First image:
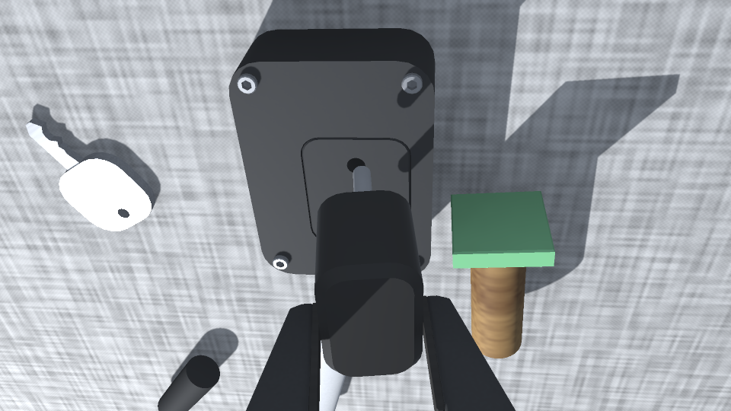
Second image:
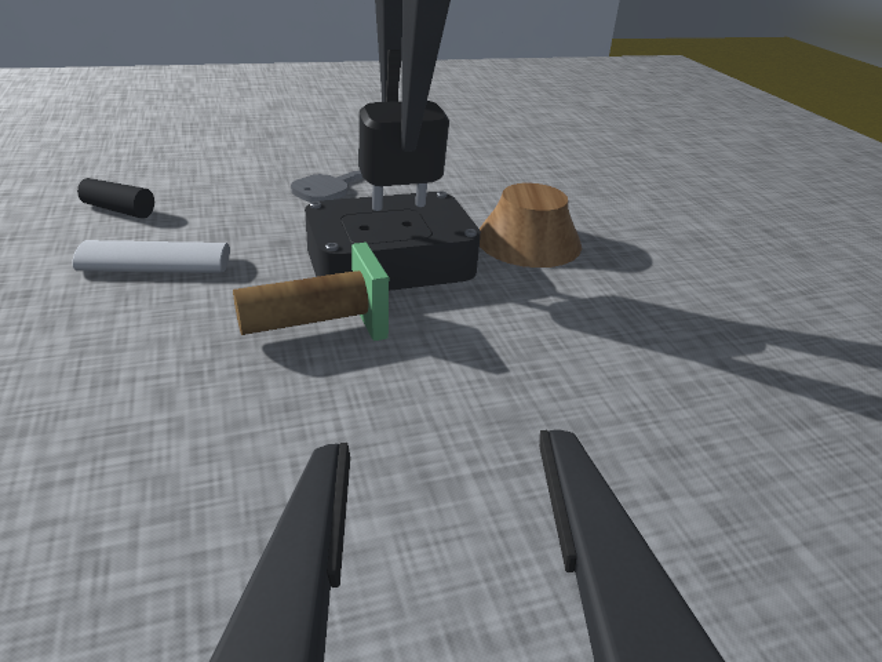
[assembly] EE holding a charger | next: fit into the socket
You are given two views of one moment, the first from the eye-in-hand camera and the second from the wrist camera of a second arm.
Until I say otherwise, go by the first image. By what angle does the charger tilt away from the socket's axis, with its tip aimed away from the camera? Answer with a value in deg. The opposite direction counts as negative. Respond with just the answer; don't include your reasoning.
+1
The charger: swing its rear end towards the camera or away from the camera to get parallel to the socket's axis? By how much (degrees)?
Away, 1°
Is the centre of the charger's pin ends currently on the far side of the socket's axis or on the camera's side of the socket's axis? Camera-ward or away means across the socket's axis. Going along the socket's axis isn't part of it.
Camera's side
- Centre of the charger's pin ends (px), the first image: (363, 202)
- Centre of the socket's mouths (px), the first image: (358, 194)
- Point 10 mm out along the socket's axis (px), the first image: (354, 216)
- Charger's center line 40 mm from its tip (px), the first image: (370, 320)
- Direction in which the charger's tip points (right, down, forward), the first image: [-0.04, -0.61, 0.79]
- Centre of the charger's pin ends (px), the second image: (398, 206)
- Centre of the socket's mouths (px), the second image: (386, 225)
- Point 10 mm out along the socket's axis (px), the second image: (386, 204)
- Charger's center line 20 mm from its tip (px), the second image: (401, 164)
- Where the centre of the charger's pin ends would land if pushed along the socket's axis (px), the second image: (398, 227)
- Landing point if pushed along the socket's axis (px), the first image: (367, 180)
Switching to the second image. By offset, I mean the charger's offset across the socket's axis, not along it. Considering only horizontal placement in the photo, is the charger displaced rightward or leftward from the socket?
It's displaced rightward.
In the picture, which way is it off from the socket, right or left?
right
